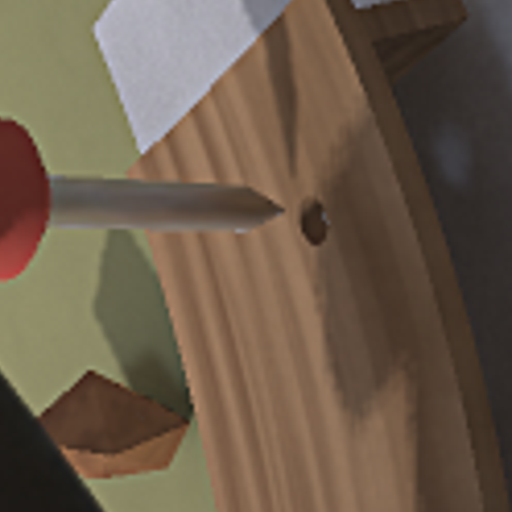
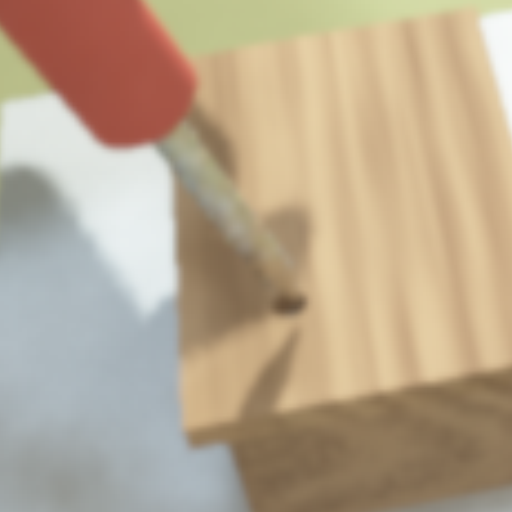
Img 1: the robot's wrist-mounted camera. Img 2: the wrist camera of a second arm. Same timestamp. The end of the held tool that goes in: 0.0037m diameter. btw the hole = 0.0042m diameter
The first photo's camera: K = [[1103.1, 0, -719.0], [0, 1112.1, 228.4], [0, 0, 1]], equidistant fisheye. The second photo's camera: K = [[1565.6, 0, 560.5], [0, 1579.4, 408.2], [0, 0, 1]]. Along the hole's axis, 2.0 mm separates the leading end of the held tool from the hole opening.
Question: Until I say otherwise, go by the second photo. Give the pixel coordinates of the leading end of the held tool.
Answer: (299, 299)

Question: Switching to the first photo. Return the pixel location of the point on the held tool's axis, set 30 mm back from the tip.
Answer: (32, 200)

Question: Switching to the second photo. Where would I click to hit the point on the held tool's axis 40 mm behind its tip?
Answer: (102, 50)

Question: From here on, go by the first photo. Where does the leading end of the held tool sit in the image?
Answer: (282, 210)

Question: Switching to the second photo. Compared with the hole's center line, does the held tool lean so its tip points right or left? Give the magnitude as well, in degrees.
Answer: right, 16.1°

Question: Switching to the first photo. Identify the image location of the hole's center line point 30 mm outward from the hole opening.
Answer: (32, 301)

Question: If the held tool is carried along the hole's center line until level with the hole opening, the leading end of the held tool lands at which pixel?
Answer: (298, 205)

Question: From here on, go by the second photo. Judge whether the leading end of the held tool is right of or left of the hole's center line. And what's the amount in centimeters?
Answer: right, 0.12 cm

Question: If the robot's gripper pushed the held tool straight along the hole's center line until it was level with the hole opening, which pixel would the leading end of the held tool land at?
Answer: (302, 312)

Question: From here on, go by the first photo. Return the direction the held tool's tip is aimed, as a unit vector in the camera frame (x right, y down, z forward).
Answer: [1.00, 0.02, -0.02]

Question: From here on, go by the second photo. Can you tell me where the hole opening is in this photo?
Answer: (289, 303)

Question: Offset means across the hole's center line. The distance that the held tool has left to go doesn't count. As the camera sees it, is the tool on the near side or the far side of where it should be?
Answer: the near side

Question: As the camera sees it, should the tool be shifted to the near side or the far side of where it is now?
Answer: the far side

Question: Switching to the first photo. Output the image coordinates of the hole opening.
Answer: (312, 220)

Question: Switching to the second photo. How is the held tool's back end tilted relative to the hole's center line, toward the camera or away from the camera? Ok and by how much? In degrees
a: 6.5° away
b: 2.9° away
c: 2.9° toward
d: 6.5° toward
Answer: d

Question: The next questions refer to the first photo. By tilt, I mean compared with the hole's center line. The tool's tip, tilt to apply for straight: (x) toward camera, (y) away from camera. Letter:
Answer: x

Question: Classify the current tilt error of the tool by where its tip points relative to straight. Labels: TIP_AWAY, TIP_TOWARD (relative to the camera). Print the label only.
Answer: TIP_AWAY
